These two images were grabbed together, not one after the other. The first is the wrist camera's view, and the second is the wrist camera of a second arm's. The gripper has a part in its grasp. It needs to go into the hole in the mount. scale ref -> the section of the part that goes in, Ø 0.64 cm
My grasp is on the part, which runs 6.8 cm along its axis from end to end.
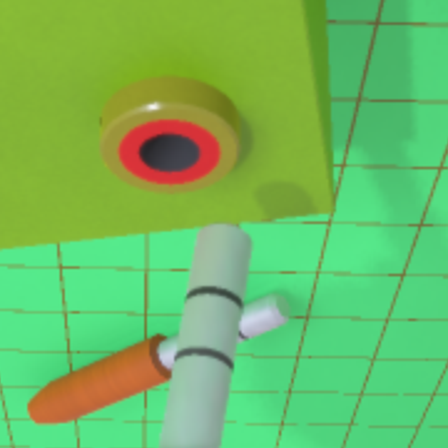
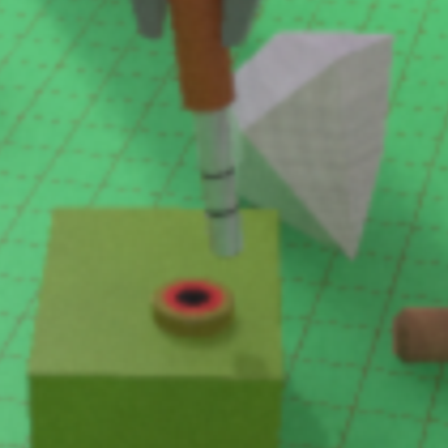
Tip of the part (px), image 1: (225, 234)
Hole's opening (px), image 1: (169, 153)
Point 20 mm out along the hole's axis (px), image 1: (167, 304)
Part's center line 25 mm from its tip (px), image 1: (192, 433)
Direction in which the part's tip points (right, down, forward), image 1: [0.16, -0.91, 0.38]
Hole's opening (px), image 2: (193, 297)
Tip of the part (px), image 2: (227, 252)
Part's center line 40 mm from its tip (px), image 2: (202, 46)
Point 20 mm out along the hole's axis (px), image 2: (195, 204)
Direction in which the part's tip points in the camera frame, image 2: [0.16, 0.76, 0.63]
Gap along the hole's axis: 10.8 mm
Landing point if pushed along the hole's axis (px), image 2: (225, 301)
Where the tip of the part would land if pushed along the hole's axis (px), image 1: (225, 154)
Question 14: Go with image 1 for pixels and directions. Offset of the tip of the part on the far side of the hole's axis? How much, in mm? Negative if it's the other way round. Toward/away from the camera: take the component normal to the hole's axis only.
0.3
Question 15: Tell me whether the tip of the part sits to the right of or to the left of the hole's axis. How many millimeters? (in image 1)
Right, 6.4 mm
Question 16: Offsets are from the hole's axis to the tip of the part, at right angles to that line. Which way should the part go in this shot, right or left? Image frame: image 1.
It should go left.
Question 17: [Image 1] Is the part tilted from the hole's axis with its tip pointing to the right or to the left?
Right
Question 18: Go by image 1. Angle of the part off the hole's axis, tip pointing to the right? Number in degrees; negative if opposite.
8
